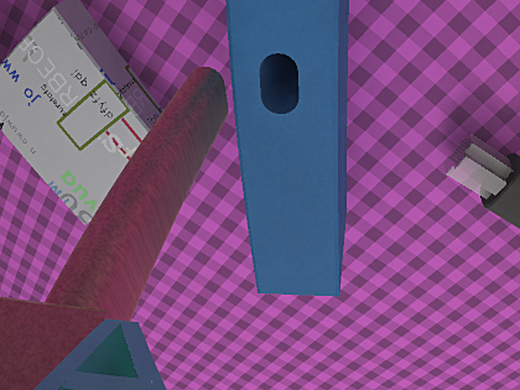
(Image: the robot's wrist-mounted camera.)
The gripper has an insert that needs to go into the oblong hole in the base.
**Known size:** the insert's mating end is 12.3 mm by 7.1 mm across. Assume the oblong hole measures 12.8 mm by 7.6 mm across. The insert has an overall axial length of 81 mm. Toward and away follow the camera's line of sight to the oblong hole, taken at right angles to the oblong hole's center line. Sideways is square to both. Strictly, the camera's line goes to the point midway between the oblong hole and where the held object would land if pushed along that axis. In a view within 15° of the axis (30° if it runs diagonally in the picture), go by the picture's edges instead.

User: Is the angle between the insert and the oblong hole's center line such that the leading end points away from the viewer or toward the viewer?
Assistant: toward
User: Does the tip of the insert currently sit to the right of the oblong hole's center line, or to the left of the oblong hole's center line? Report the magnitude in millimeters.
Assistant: left, 10.6 mm
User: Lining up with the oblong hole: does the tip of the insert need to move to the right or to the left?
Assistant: right
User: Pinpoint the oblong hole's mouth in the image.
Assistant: (279, 84)
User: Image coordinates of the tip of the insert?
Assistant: (208, 96)
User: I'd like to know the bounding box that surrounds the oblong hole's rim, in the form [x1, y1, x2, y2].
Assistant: [259, 53, 298, 113]
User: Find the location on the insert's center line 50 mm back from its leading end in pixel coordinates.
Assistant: (91, 307)
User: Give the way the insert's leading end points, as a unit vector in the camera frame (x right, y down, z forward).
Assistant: [0.02, -0.66, 0.75]
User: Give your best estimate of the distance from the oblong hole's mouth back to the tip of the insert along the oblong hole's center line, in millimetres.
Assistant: 6.8 mm
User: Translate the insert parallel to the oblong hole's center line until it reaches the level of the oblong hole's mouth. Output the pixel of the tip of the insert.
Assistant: (218, 82)
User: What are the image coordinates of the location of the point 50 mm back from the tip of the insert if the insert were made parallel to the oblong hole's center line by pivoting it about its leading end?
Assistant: (93, 280)
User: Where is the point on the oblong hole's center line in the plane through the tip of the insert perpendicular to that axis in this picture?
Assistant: (272, 98)
